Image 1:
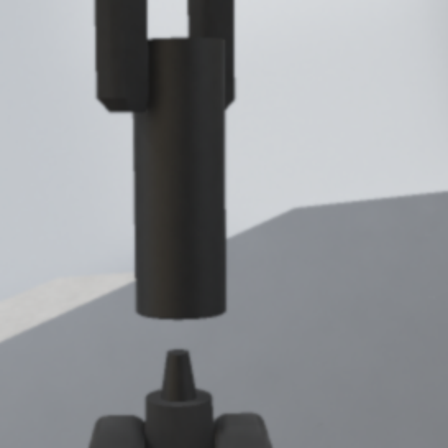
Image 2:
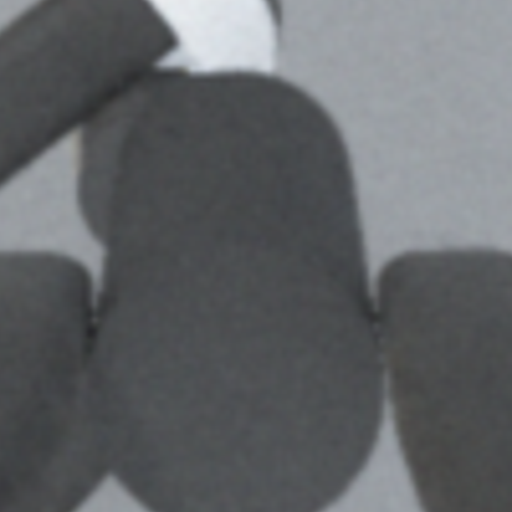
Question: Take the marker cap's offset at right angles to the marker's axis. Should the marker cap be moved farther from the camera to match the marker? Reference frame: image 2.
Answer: Yes

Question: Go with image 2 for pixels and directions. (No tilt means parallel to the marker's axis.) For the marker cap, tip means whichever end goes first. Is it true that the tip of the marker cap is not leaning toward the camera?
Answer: Yes

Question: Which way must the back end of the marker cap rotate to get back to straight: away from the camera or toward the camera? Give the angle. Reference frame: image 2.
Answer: Away from the camera, 2°

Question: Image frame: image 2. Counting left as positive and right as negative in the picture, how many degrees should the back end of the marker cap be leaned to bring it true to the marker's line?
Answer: 2°

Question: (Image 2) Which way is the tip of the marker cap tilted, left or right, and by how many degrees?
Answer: Left, 2 degrees

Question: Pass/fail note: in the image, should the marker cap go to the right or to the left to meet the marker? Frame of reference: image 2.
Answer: To the left
